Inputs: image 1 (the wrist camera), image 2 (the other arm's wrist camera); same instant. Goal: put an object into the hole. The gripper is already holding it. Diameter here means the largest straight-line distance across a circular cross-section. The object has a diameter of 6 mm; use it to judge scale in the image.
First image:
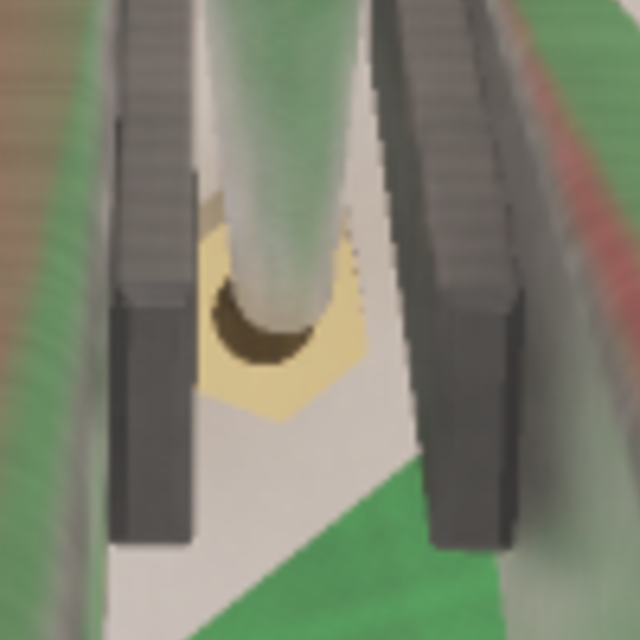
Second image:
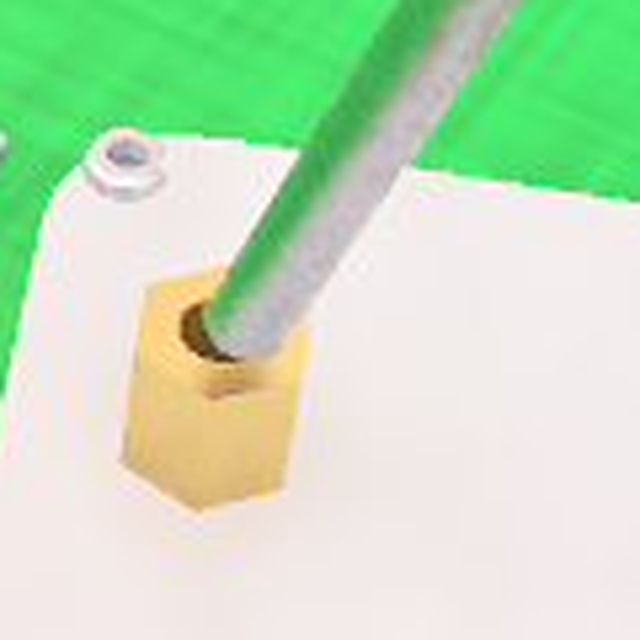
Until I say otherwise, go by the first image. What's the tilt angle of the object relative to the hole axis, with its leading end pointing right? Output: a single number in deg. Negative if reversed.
+1

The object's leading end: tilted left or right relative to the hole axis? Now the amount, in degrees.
1 degree right

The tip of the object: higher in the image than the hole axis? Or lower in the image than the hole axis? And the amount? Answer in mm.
2.7 mm higher

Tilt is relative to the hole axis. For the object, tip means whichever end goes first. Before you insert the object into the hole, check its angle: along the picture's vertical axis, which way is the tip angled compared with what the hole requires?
Down

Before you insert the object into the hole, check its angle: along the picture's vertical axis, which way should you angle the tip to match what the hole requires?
Up
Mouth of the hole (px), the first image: (264, 314)
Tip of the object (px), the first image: (283, 282)
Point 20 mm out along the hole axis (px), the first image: (268, 391)
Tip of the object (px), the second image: (245, 322)
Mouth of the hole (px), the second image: (223, 330)
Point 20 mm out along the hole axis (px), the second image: (256, 113)
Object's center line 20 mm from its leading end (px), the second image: (350, 162)
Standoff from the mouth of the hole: 3.6 mm
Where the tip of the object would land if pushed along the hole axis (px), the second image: (239, 359)
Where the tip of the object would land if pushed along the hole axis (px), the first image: (282, 270)

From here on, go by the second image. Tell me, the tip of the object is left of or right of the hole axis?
Right

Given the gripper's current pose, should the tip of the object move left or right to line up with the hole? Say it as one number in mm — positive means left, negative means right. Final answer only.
+1.4
